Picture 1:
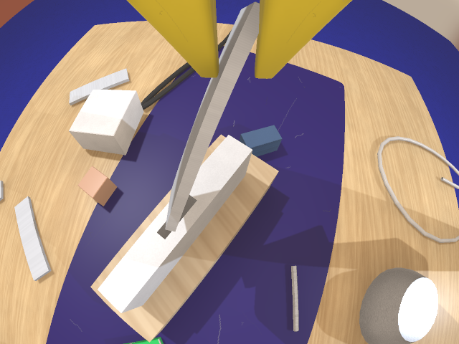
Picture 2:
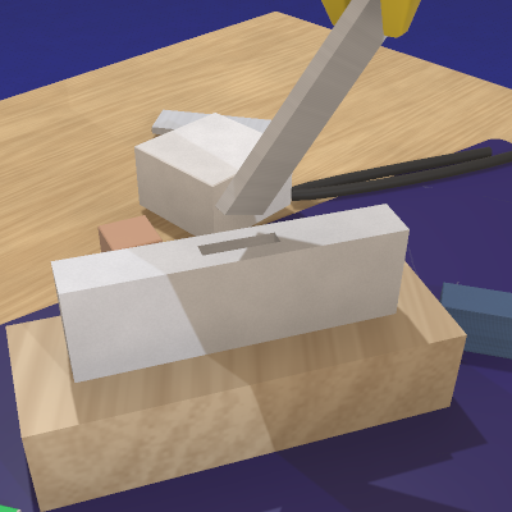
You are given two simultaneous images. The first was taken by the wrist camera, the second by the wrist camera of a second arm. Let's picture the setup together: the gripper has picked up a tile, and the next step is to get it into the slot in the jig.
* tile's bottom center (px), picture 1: x=172, y=209
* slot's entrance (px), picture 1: x=177, y=216
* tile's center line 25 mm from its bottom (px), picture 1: x=187, y=168
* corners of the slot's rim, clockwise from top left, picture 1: x=188, y=194, x=197, y=200, x=165, y=239, x=156, y=232
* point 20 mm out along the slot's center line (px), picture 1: x=169, y=204
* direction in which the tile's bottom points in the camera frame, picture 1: [-0.39, 0.77, 0.50]
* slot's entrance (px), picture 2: x=239, y=243
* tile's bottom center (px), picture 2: x=239, y=211
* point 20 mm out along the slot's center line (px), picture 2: x=239, y=190
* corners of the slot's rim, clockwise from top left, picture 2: x=197, y=246, x=274, y=232, x=280, y=241, x=202, y=255
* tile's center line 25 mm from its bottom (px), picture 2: x=283, y=146
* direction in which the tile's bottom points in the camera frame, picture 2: [-0.55, 0.75, 0.36]
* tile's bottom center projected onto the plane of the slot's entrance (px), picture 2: x=239, y=243
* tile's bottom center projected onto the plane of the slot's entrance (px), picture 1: x=177, y=216

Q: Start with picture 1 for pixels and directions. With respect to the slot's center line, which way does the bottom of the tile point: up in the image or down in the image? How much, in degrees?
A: 27° down

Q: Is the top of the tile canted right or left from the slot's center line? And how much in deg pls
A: 19° right

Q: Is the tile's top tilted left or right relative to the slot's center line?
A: right

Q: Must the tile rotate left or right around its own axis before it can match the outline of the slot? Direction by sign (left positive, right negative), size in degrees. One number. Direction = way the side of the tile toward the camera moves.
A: 34

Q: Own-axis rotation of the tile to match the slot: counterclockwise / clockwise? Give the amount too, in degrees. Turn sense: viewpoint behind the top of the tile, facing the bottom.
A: 34° clockwise

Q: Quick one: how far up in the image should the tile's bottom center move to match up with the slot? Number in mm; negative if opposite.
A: 0.0
